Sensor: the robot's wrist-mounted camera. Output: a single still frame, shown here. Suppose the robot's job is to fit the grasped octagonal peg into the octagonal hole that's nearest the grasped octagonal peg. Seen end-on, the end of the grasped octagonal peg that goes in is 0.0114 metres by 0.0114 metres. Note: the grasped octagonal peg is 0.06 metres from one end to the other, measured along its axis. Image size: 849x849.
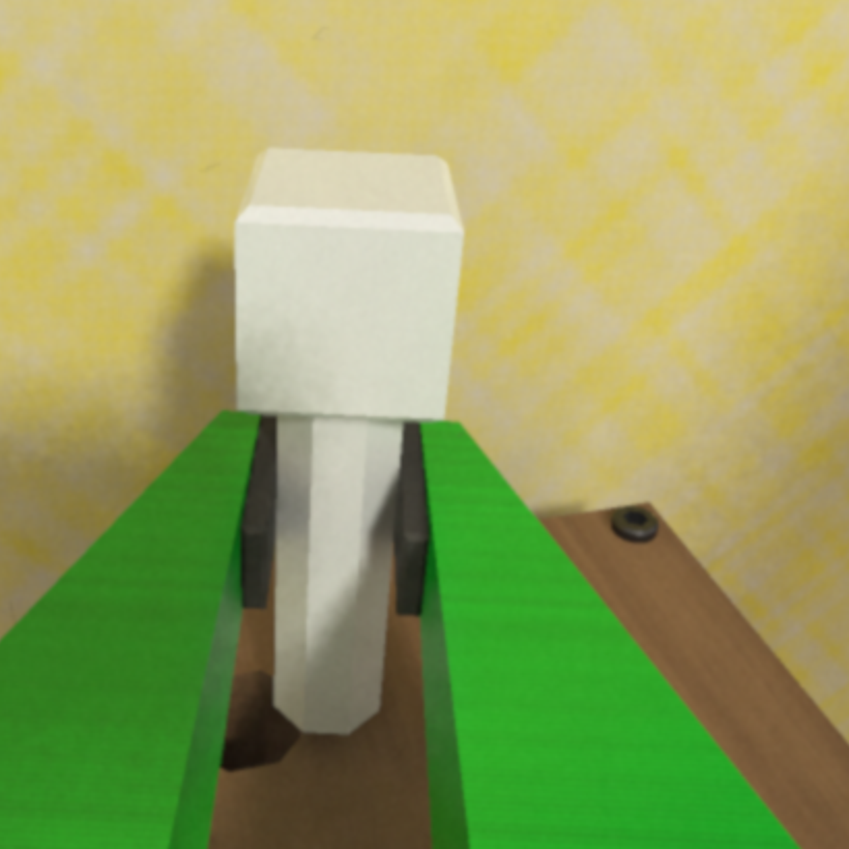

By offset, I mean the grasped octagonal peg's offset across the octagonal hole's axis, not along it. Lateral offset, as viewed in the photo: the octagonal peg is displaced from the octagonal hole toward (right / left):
Right
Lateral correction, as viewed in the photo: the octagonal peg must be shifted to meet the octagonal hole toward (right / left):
Left
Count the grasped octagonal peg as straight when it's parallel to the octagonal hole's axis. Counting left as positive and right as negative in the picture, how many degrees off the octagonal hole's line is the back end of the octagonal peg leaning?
-3°
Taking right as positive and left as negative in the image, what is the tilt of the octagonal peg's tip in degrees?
-3°
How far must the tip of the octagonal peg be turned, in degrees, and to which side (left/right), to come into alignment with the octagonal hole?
3 degrees, right
